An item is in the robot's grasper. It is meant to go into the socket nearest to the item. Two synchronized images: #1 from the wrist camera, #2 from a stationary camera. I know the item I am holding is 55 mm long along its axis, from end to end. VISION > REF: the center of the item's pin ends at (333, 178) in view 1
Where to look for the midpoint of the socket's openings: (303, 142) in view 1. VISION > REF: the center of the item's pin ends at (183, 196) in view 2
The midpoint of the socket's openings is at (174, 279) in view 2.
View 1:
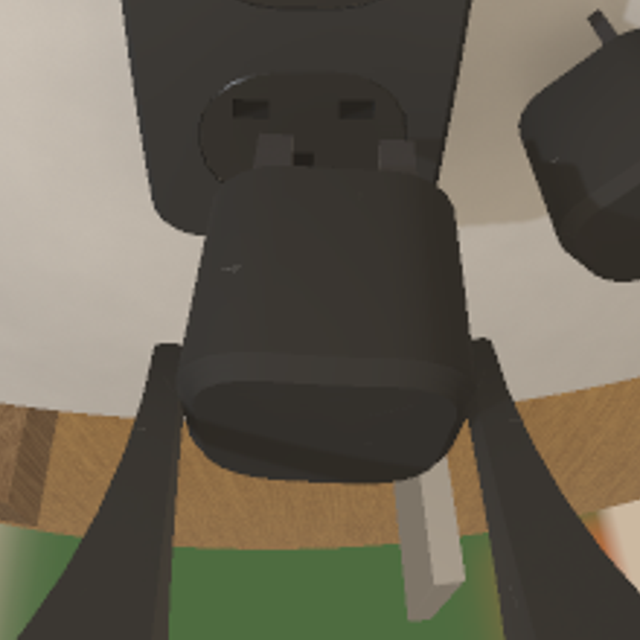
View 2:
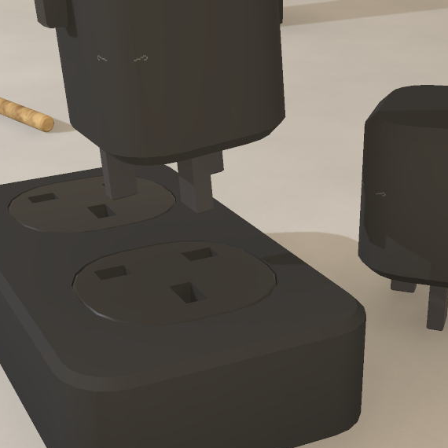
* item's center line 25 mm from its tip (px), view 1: (329, 283)
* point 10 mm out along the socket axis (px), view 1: (304, 175)
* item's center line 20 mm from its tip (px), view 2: (173, 110)
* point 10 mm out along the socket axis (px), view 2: (172, 237)
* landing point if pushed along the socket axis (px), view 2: (184, 264)
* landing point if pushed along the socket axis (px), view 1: (329, 122)

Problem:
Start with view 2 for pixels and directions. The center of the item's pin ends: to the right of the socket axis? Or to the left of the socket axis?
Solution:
right

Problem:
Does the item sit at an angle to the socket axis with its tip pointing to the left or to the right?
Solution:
right

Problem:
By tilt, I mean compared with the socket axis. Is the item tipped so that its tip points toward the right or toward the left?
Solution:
Its tip points toward the right.

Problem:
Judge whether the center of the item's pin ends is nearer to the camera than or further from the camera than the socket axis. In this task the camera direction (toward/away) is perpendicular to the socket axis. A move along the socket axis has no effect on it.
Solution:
further

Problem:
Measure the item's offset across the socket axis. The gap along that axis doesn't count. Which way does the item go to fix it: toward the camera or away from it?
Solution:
Toward the camera, 7.7 mm.

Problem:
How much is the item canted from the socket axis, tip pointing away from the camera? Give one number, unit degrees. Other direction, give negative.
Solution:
1.5
